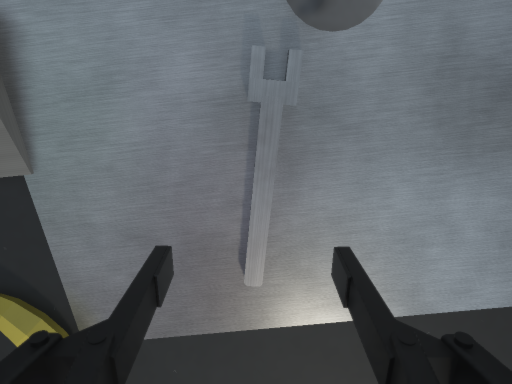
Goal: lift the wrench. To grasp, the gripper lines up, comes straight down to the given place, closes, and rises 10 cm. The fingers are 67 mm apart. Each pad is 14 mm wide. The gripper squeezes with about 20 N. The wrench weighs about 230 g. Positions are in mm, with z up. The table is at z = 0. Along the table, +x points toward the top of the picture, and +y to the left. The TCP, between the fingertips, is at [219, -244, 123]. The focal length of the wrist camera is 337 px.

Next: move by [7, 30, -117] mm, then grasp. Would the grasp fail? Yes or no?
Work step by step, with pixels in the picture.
Open fingertips: [166, 168] and [257, 169]
Their height above the table: 6 mm
Way in: a finger hits the wrench at [258, 179].
Answer: Yes

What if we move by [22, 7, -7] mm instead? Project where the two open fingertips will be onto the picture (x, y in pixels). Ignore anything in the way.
[154, 205] and [314, 206]

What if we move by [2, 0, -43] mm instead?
[190, 213] and [315, 214]

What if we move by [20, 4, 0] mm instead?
[158, 217] and [325, 218]
